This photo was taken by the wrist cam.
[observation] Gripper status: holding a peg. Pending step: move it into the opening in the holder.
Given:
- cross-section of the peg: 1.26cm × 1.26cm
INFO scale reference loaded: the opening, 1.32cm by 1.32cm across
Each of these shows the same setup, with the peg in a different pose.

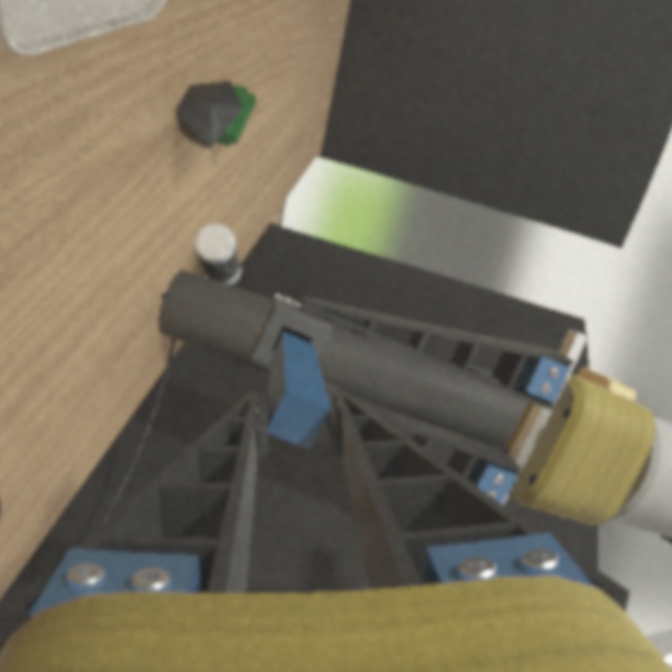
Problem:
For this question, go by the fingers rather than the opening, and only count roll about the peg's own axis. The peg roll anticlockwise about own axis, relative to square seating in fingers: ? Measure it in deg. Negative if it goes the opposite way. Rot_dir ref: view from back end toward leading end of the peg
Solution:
-25
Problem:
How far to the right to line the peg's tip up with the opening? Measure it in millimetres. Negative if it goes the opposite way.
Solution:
0
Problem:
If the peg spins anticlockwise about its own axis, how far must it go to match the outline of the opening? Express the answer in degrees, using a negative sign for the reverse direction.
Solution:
0
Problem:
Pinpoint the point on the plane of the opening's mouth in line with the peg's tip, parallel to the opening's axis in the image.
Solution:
[291, 346]
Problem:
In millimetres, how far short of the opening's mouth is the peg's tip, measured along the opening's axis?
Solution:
Hard to tell from nearly end-on: about 6 to 34 mm. A side view would settle it.

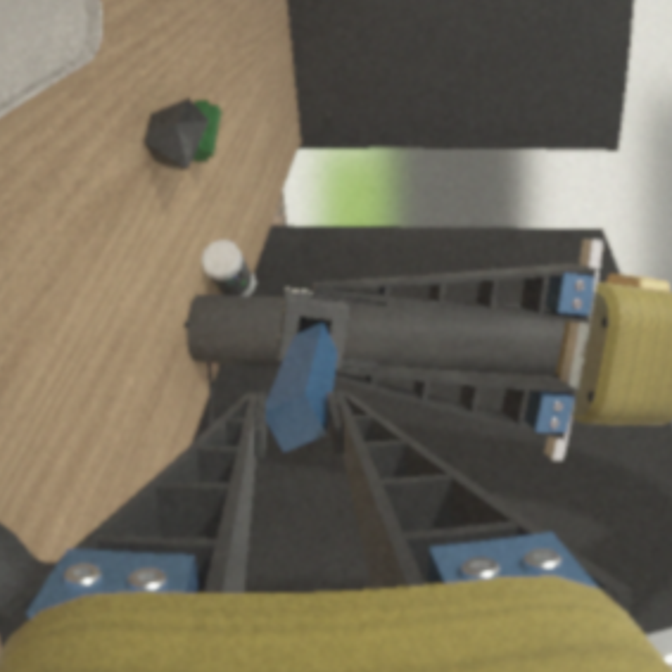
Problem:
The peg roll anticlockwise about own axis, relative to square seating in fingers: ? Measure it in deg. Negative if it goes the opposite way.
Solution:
26
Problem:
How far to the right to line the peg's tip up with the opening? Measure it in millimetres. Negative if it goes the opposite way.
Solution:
0
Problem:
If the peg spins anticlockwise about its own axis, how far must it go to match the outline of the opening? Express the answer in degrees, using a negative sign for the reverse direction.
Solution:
-35
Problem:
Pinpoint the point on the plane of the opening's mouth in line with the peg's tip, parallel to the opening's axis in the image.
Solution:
[314, 338]
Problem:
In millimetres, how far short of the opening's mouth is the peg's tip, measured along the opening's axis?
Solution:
Hard to tell from nearly end-on: about 3 to 30 mm. A side view would settle it.

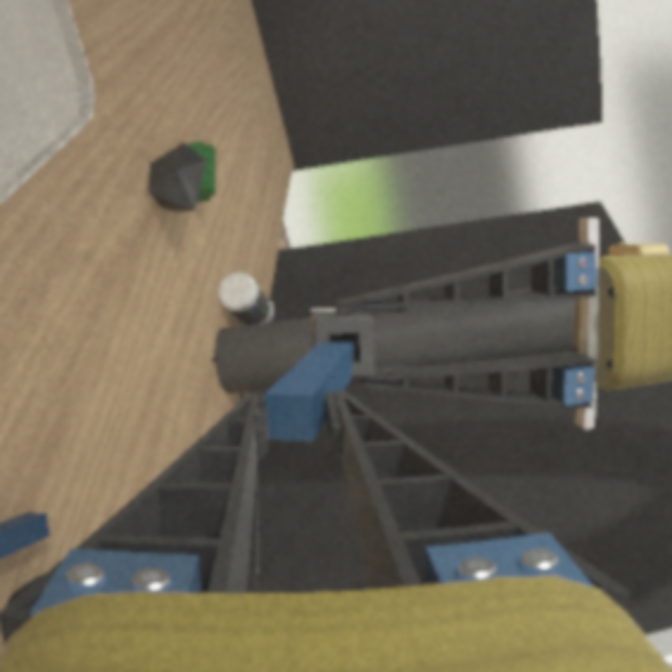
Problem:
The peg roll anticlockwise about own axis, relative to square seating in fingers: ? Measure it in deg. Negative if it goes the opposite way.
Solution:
0
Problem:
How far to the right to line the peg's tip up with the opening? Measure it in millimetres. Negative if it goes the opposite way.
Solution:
6
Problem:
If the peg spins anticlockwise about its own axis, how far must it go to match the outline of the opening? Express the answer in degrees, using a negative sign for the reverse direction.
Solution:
0
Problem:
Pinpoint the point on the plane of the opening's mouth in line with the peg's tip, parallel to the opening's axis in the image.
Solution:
[330, 346]
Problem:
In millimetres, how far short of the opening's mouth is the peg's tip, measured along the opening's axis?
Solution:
Hard to tell from nearly end-on: about 21 to 50 mm. A side view would settle it.

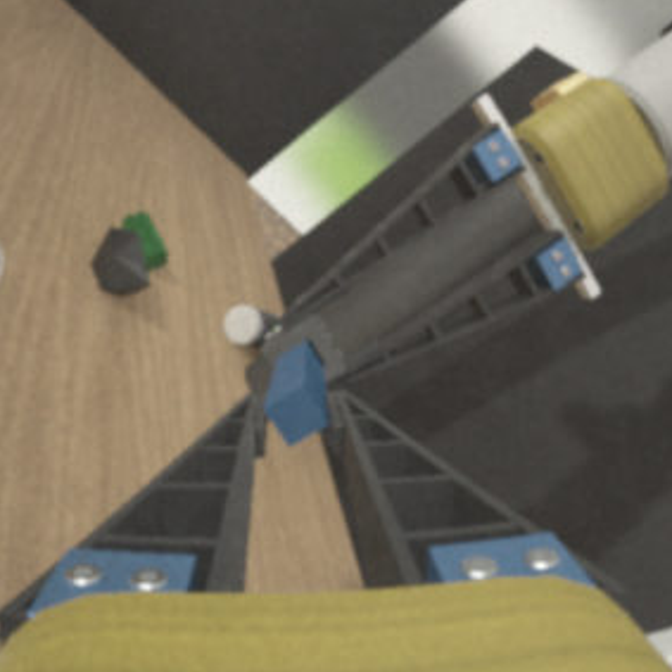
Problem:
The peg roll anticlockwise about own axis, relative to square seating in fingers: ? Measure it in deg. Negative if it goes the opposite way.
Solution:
31
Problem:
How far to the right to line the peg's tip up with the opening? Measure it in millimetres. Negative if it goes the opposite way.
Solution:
1
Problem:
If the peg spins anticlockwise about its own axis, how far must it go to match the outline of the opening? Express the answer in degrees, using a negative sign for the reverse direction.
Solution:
0
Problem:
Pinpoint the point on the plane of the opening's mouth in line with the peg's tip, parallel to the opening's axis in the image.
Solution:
[300, 356]
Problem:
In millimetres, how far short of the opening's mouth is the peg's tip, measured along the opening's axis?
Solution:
Hard to tell from nearly end-on: about 4 to 32 mm. A side view would settle it.

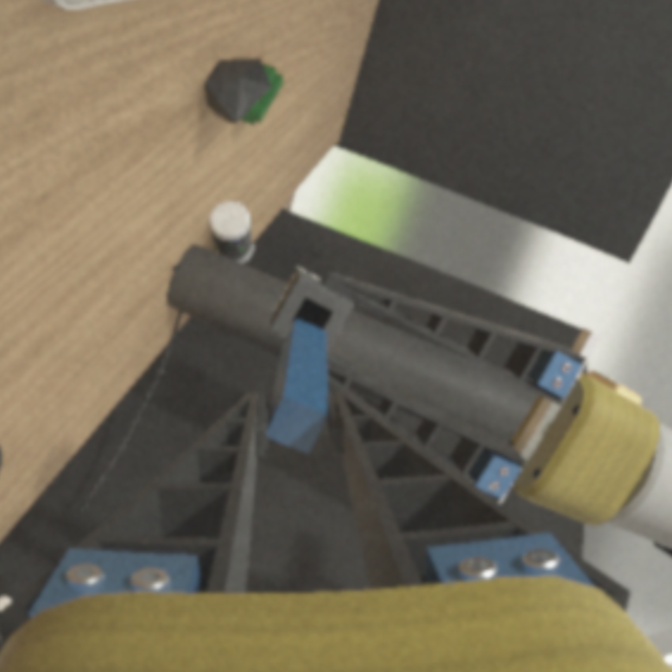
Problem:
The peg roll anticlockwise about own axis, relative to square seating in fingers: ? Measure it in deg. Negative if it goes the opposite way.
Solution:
-25
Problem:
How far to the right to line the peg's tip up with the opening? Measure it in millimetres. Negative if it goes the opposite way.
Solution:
3
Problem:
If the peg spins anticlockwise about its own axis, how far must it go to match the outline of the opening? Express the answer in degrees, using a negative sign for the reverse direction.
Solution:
-5
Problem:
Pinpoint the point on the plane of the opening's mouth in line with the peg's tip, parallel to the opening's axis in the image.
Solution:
[303, 331]
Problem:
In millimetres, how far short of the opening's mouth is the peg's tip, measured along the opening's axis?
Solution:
Hard to tell from nearly end-on: about 8 to 35 mm. A side view would settle it.

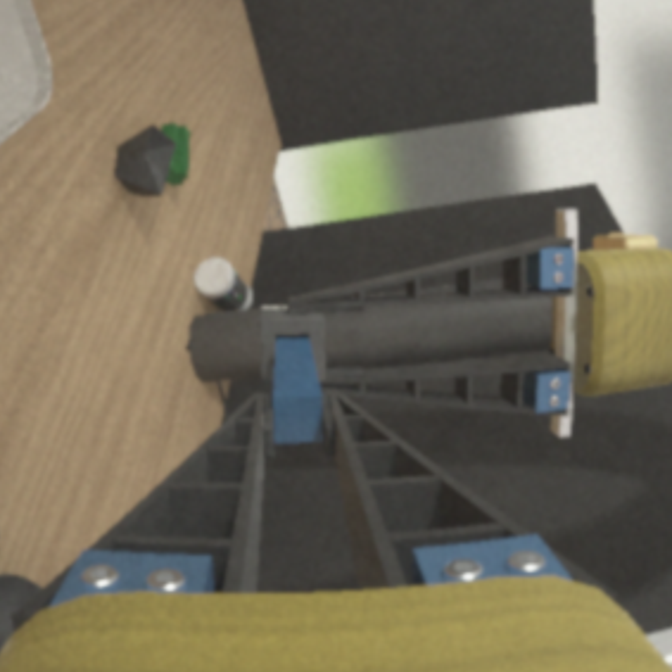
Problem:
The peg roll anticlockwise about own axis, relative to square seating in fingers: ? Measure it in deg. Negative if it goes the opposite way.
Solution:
0
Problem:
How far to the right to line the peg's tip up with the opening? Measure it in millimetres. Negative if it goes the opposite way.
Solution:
0
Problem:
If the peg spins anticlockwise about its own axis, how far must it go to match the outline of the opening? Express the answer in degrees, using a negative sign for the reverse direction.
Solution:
0
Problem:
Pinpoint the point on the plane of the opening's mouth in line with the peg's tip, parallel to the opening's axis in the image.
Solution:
[292, 350]
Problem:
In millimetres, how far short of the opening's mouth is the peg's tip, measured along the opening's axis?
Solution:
Hard to tell from nearly end-on: about 0 to 27 mm. A side view would settle it.

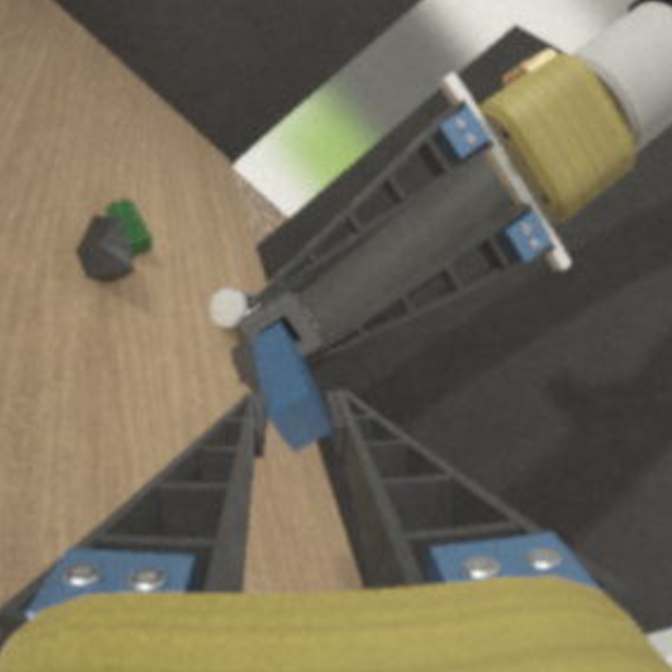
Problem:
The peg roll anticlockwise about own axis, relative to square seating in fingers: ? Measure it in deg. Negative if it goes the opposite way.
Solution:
31
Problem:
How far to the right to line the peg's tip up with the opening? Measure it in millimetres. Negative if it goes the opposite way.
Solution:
2
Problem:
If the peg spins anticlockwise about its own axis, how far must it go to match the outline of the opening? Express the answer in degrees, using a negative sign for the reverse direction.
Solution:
0
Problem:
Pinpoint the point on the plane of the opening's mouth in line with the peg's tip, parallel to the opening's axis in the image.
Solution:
[275, 333]
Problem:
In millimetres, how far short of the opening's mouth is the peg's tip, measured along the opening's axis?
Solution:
Hard to tell from nearly end-on: about 14 to 42 mm. A side view would settle it.
